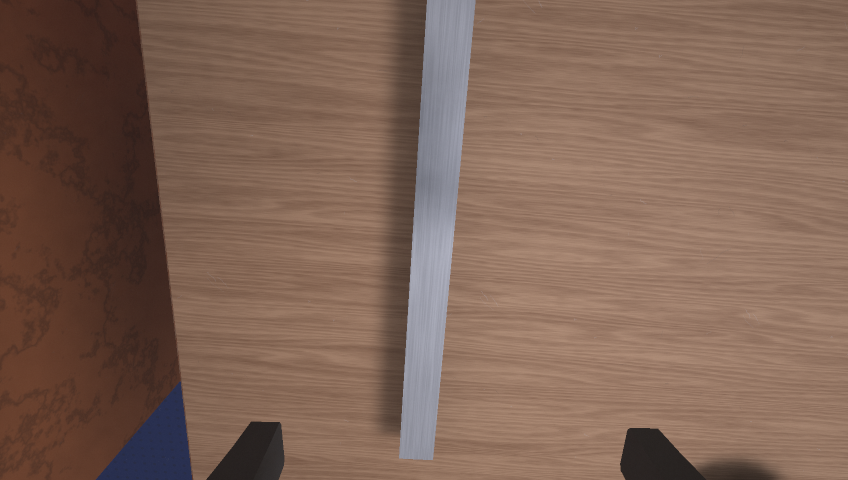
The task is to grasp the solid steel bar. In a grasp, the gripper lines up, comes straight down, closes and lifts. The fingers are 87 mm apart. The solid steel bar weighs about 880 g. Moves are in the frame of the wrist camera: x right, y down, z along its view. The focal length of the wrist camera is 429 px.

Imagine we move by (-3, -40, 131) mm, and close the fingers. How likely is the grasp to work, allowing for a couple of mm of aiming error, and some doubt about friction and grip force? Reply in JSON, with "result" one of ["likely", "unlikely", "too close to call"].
{"result": "likely"}
